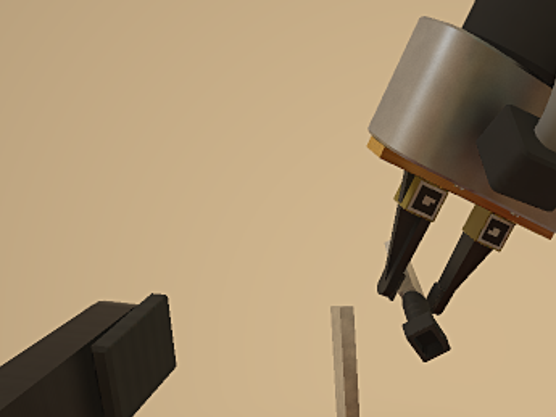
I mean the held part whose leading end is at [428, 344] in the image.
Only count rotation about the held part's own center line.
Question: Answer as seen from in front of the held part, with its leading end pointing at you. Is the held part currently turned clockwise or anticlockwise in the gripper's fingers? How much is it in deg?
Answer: Clockwise, 32°
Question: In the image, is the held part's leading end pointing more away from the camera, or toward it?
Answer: Toward
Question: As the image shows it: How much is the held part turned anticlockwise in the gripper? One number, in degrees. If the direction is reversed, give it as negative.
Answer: -32
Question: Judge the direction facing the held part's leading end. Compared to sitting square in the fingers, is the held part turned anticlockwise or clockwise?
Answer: Clockwise
